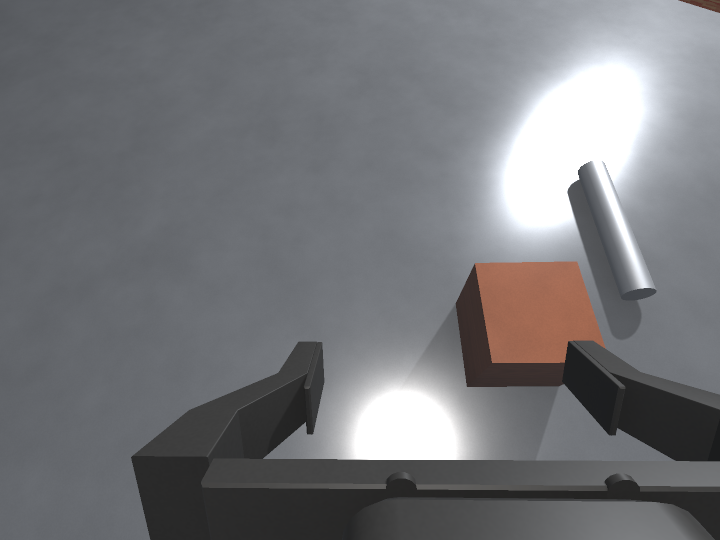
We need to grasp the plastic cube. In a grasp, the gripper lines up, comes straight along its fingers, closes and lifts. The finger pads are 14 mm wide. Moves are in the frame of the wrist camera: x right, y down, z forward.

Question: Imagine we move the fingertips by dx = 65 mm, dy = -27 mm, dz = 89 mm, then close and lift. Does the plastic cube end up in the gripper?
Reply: Yes.
